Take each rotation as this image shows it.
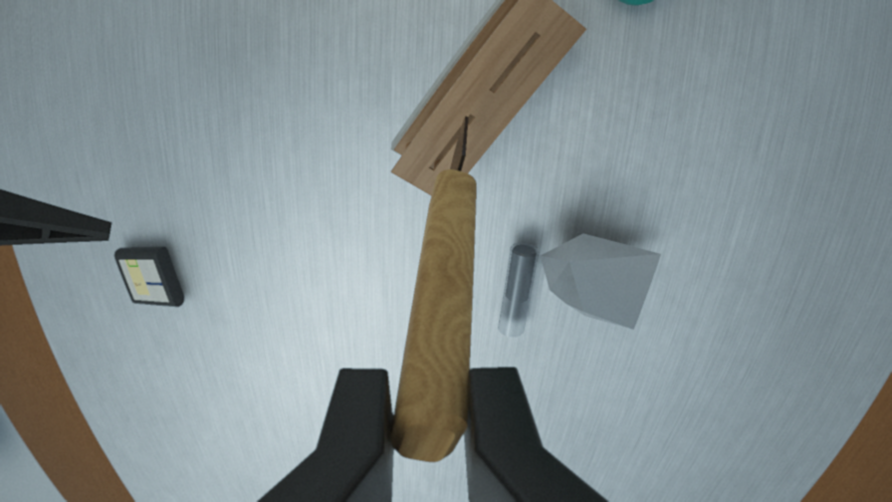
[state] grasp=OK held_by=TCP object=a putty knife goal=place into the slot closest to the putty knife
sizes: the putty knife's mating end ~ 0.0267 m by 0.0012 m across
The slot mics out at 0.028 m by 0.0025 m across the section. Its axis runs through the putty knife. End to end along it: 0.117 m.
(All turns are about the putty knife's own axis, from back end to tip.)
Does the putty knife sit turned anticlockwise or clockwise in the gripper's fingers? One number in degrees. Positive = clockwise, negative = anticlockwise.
12
